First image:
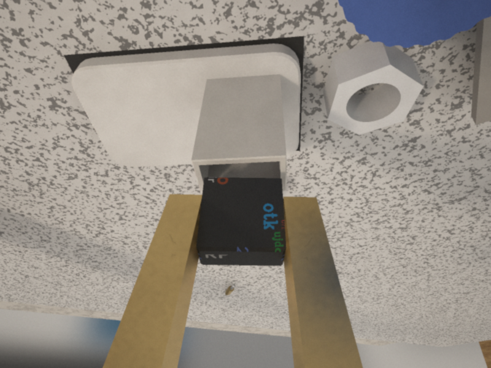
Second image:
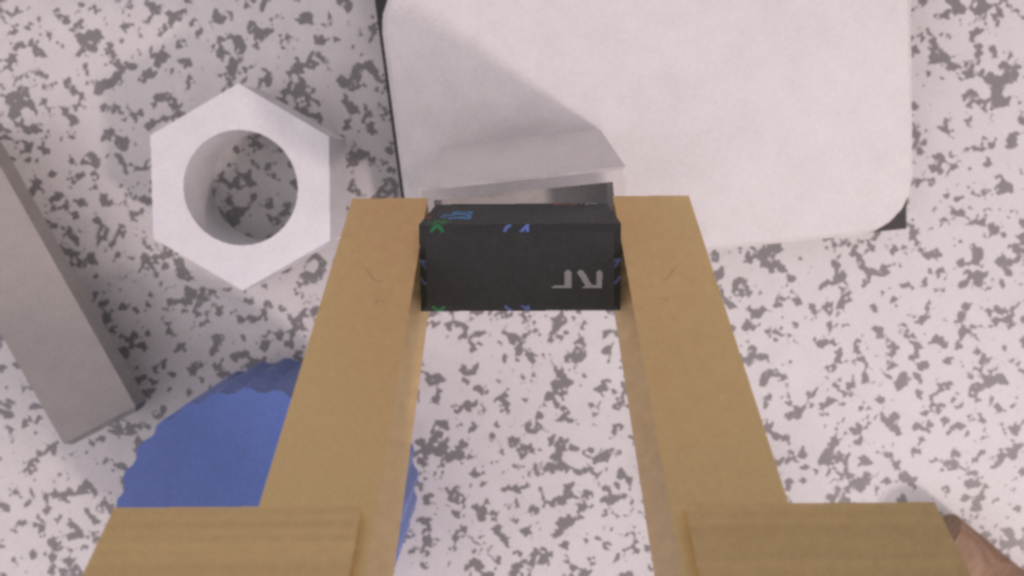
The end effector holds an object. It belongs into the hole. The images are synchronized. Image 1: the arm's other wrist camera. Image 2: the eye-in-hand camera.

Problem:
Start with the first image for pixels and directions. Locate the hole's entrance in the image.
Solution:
[240, 176]
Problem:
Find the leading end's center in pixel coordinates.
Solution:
[243, 186]
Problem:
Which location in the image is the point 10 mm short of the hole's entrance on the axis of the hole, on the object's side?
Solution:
[239, 201]
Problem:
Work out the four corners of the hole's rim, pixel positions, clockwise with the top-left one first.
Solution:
[198, 165], [280, 161], [280, 187], [205, 190]
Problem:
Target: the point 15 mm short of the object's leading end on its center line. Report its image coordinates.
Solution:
[242, 228]
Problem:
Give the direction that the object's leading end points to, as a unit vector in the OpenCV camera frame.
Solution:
[0.01, -0.79, 0.61]
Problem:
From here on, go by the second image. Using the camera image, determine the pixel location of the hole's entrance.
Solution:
[527, 233]
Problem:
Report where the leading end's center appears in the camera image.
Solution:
[521, 239]
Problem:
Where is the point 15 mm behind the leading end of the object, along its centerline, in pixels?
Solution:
[520, 256]
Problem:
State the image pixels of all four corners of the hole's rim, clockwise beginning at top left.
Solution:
[433, 200], [612, 181], [619, 265], [444, 283]
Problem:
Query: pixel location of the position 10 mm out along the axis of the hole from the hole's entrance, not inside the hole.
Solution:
[528, 249]
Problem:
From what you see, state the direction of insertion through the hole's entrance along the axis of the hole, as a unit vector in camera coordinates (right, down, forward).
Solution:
[0.01, -0.26, 0.97]
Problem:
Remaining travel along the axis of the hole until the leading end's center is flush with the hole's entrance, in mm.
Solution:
4 mm
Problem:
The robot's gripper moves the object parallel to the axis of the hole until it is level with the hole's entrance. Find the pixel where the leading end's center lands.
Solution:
[521, 233]
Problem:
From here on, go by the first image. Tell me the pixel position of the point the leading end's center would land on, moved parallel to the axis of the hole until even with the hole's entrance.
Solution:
[243, 176]
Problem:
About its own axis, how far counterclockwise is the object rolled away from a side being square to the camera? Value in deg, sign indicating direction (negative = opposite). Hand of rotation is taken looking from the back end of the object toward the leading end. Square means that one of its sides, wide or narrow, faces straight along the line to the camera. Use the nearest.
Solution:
1.1
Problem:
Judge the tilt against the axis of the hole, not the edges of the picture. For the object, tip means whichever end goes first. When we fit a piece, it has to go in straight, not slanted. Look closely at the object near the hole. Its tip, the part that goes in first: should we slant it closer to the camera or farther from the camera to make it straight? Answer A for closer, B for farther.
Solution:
B
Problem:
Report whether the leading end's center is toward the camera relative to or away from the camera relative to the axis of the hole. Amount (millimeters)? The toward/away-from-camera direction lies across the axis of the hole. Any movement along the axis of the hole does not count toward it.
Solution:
0 mm
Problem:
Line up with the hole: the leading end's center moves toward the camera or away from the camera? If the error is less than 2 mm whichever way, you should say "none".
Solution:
none
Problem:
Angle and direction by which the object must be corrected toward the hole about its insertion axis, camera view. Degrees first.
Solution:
5.5° counterclockwise
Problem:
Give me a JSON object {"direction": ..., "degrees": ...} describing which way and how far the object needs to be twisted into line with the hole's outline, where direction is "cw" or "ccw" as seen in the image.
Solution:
{"direction": "ccw", "degrees": 5.5}
